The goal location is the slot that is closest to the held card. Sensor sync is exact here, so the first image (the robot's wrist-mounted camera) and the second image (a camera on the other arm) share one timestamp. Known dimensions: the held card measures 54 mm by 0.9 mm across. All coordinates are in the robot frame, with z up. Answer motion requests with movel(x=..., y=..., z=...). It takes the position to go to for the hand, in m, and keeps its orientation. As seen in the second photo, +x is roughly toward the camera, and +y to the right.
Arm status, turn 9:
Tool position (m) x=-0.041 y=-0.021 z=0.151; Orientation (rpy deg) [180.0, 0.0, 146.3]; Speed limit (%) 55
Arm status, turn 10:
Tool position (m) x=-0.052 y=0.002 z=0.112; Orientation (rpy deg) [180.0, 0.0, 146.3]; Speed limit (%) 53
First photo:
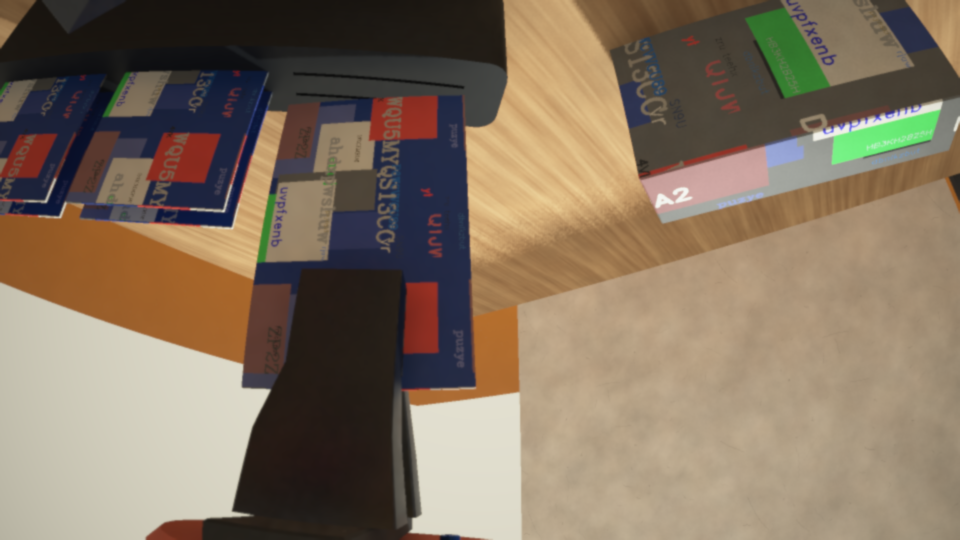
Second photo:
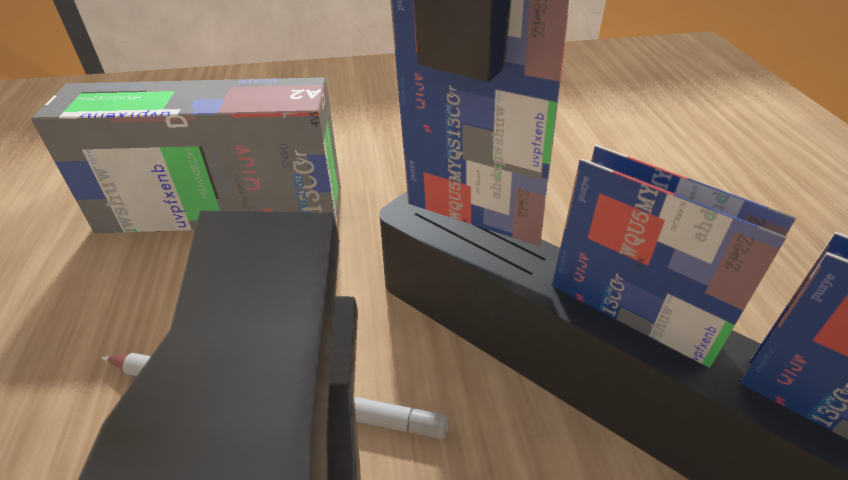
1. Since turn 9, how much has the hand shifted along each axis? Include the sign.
x=-0.011 y=0.023 z=-0.039
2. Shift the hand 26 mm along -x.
movel(x=-0.078, y=0.002, z=0.112)
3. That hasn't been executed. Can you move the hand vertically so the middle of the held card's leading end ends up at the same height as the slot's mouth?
movel(x=-0.052, y=0.002, z=0.103)
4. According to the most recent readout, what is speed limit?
53%
